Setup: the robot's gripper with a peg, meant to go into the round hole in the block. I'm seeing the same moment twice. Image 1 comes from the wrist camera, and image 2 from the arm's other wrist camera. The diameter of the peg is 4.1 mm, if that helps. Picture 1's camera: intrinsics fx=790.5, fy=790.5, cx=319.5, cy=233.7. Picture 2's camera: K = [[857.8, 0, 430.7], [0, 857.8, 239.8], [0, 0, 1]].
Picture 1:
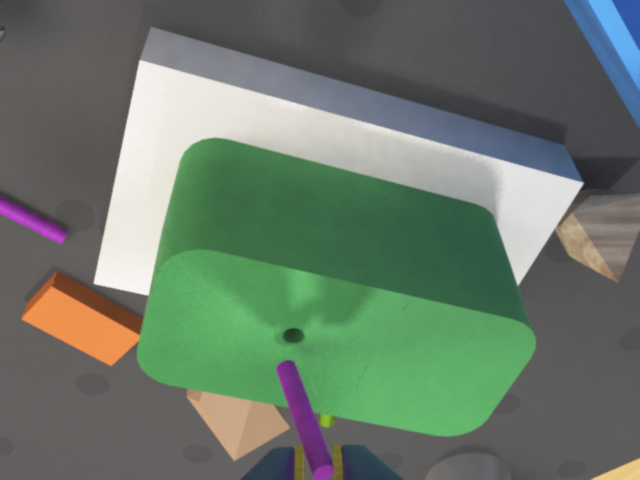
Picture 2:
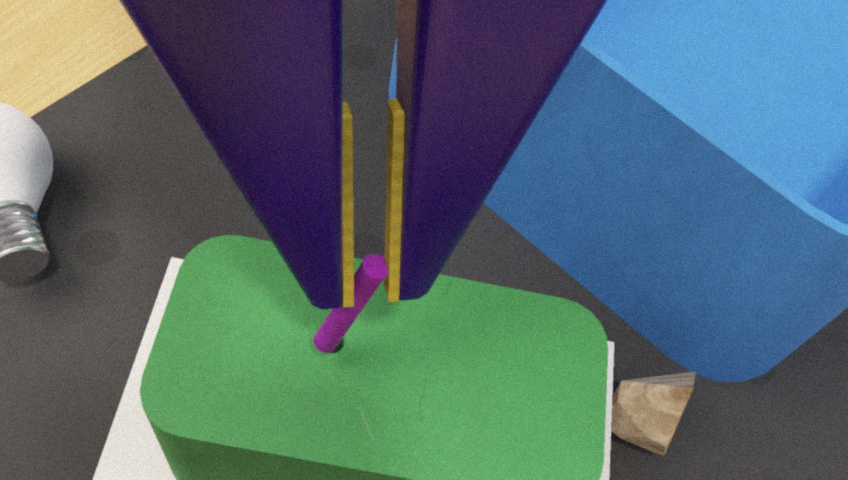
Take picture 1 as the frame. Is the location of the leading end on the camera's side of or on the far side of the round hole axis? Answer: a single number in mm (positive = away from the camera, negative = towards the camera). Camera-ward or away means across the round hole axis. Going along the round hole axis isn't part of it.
3
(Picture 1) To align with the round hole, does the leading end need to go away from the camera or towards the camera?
Towards
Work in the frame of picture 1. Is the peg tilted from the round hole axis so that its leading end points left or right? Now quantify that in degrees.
Left, 15°
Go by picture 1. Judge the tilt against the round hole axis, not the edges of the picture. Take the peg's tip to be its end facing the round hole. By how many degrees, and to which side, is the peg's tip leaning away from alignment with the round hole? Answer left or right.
15 degrees, left
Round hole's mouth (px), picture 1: (293, 336)
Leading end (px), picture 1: (285, 367)
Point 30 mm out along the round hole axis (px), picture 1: (294, 459)
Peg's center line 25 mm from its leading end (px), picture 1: (322, 467)
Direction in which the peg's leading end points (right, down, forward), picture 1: [-0.29, -0.58, 0.76]
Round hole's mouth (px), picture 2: (331, 341)
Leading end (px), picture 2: (325, 341)
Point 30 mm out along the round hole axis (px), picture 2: (338, 259)
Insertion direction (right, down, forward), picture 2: [-0.13, 0.51, 0.85]
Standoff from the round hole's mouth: 6 mm
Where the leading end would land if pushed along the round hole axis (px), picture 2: (324, 355)
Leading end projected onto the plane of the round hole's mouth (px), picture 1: (285, 345)
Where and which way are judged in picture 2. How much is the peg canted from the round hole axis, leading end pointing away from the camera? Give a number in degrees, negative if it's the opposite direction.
-3
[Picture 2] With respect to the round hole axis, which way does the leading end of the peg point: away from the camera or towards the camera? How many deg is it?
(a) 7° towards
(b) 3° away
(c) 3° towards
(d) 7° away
c
